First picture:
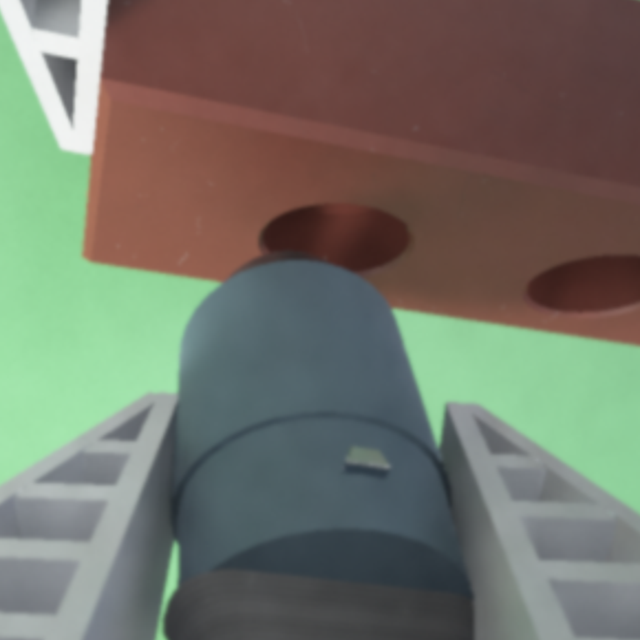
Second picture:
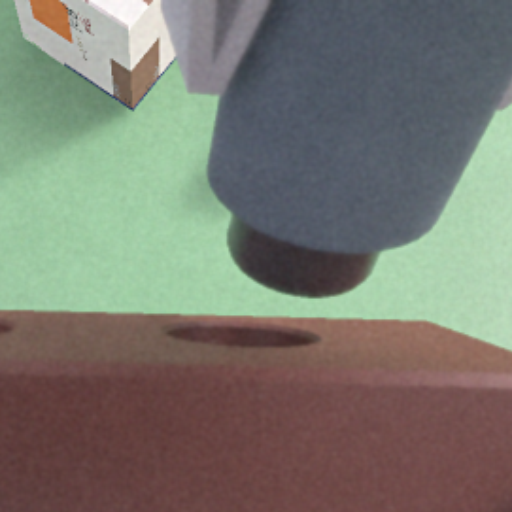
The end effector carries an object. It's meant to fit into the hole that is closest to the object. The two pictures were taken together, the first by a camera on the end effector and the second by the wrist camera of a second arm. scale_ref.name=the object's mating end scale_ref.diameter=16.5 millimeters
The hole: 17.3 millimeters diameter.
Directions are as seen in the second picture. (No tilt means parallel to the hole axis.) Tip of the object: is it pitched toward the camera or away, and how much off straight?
Away, 31.6°
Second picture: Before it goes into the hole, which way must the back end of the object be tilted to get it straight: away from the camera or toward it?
The back end must be tilted 31.6° away from the camera.
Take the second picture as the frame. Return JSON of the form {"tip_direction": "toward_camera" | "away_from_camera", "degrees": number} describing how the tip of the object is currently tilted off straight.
{"tip_direction": "away_from_camera", "degrees": 31.6}
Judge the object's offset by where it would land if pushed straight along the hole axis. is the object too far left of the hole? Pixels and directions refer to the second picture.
no
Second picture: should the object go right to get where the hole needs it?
no
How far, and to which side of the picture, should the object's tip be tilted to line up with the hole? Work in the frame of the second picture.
9.2° to the right
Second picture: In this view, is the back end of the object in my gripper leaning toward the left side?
No
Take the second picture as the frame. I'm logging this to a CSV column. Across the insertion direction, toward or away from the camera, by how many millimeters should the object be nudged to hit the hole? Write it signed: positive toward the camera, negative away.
1.7
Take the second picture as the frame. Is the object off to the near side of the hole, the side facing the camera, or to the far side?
far
